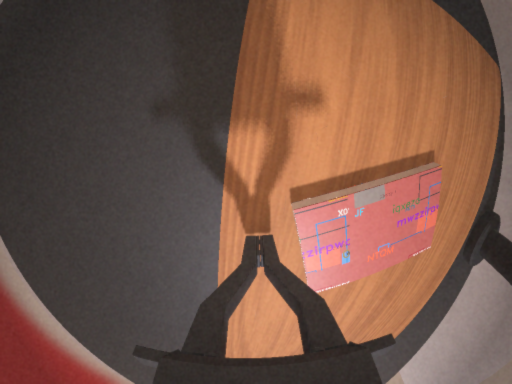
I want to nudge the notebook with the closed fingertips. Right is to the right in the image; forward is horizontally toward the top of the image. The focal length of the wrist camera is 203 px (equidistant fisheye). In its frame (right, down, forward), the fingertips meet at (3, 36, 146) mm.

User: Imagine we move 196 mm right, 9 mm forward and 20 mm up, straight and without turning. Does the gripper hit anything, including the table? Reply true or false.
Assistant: true
